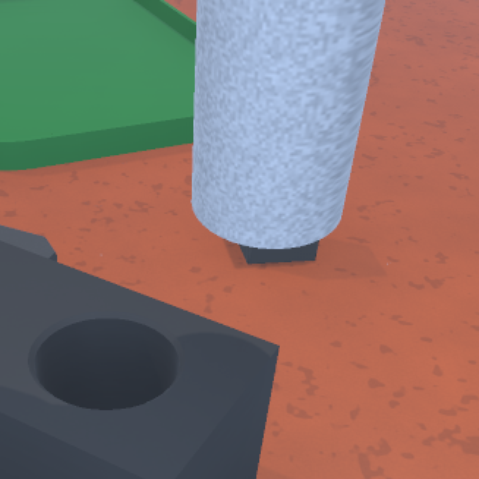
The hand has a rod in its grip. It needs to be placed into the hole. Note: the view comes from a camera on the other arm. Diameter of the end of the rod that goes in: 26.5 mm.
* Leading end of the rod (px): (266, 203)
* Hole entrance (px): (107, 356)
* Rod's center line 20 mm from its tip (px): (279, 90)
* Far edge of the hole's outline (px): (114, 314)
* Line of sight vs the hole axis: 51°
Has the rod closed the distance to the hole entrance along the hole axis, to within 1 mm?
No
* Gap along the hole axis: 33.7 mm
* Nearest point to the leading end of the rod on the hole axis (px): (103, 203)
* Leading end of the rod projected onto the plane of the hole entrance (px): (245, 353)
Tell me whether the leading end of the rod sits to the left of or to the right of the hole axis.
Right
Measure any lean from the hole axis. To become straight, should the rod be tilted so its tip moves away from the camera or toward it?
It should be tilted so its tip moves toward the camera.
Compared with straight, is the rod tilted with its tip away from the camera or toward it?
It's tilted with its tip away from the camera.
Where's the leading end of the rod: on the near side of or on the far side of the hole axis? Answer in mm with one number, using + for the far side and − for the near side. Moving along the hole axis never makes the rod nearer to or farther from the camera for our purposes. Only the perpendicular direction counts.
3.8
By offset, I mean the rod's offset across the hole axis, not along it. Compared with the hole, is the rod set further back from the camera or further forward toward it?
Further back
